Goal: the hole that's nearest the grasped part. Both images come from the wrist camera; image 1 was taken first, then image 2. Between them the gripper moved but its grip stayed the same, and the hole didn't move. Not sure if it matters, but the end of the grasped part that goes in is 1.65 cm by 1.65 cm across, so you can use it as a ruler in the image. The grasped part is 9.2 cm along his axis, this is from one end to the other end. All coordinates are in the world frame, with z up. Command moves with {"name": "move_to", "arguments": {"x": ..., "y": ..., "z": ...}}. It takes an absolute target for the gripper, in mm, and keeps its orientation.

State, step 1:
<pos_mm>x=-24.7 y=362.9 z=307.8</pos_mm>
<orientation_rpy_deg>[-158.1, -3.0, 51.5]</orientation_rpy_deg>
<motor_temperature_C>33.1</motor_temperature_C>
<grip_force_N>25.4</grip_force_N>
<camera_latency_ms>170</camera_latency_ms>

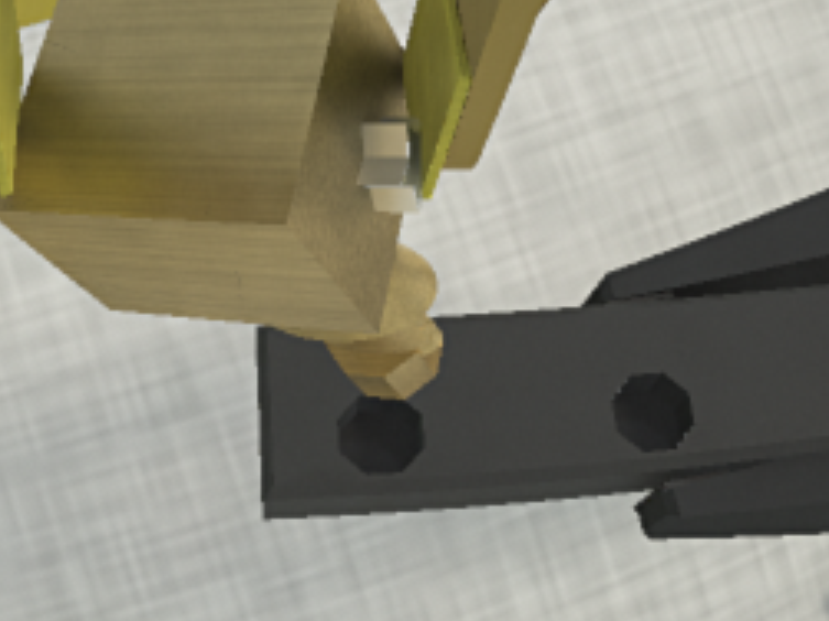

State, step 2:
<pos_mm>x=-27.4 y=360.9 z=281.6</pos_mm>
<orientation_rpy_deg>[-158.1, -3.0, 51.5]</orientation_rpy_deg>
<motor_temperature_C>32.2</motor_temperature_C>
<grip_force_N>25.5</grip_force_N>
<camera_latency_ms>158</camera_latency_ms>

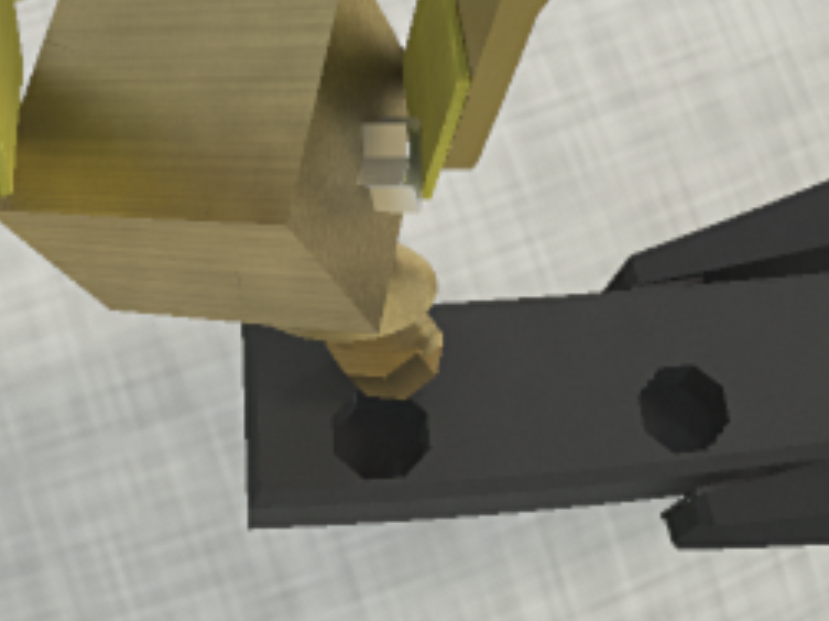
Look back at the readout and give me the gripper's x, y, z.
x=-27.4 y=360.9 z=281.6
